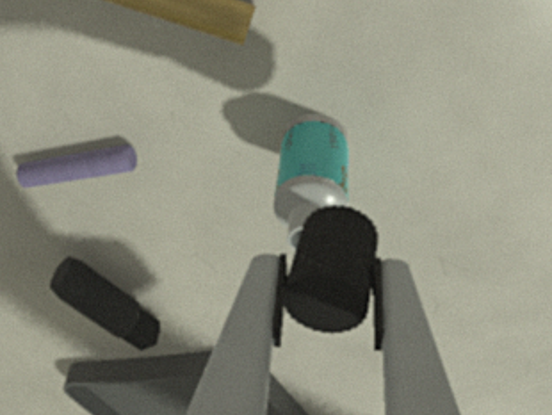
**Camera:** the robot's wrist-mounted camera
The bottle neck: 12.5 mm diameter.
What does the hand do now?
Tilt the grasped cap's rear end 7.5° to the right and 5.8° away from the viewer, pivoting on its leading end. Move the grasped cap 8.8 mm to the left and 15.3 mm away from the viewer. Then slide it straight on.
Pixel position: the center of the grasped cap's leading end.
(340, 234)
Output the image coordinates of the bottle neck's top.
(308, 241)
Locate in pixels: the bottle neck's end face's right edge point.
(329, 242)
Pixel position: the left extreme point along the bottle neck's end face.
(286, 239)
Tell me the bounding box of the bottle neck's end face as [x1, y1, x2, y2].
[286, 226, 329, 255]
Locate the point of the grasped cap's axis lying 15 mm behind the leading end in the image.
(331, 274)
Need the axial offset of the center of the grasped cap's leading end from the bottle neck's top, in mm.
10.8 mm
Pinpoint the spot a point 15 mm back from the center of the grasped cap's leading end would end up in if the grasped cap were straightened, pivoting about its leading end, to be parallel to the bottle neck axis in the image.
(339, 279)
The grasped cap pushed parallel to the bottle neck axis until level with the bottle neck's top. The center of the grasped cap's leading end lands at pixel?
(341, 205)
